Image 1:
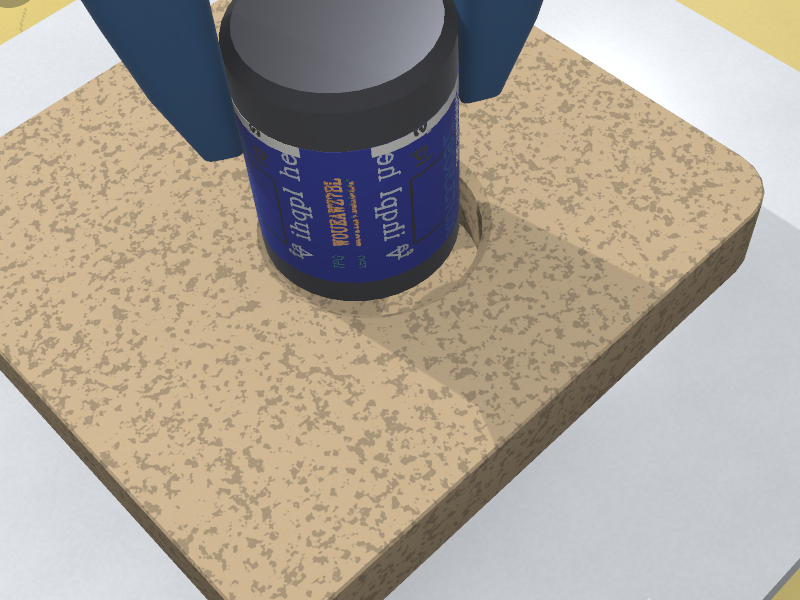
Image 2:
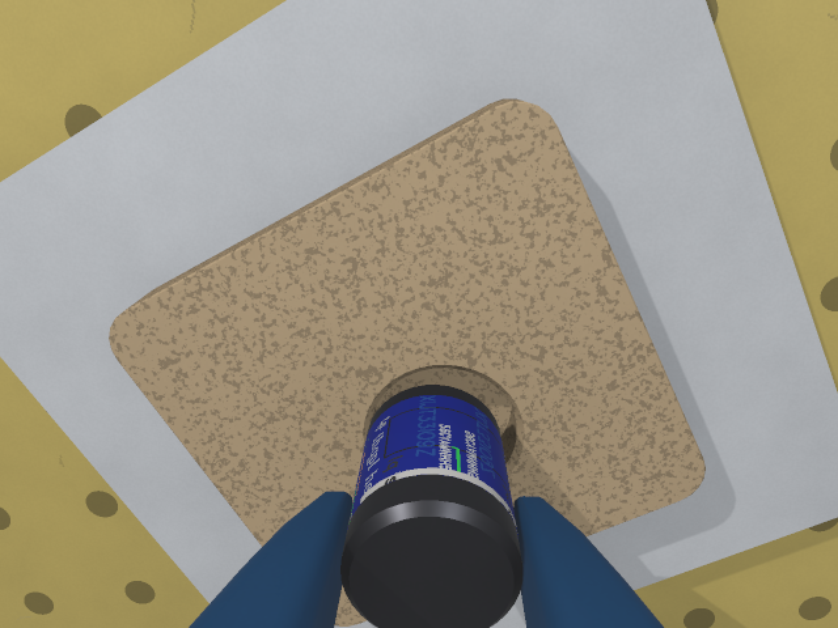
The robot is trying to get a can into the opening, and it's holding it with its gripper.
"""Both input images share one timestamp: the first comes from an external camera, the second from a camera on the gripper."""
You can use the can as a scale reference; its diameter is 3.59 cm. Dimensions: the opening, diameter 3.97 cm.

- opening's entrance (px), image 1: (373, 220)
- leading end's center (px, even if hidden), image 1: (361, 227)
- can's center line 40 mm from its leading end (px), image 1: (342, 65)
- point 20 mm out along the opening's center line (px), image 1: (366, 146)
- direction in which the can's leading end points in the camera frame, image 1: [0.05, 0.57, 0.82]
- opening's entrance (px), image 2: (443, 437)
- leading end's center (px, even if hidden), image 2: (433, 440)
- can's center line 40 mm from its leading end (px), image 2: (431, 546)
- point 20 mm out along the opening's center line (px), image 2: (443, 483)
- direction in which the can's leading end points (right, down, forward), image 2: [0.03, -0.36, 0.93]
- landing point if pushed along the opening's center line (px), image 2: (433, 440)
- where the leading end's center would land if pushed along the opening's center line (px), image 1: (361, 228)
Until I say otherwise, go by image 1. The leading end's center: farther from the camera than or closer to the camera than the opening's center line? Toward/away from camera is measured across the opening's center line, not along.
closer
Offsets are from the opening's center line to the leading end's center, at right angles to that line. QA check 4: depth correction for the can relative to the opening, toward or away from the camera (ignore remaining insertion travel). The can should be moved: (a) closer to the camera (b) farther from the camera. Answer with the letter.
b
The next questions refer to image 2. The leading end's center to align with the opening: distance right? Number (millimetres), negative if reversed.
2.6
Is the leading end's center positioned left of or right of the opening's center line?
left
